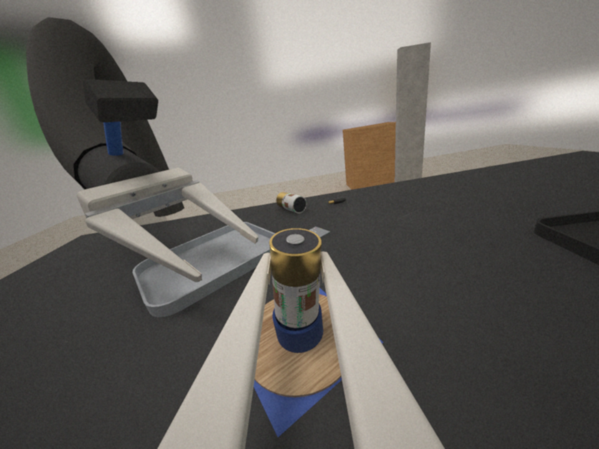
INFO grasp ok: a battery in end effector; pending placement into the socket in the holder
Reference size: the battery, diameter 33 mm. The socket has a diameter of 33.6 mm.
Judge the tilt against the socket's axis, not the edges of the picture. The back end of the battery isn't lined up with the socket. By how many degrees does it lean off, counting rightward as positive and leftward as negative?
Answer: +5.7°
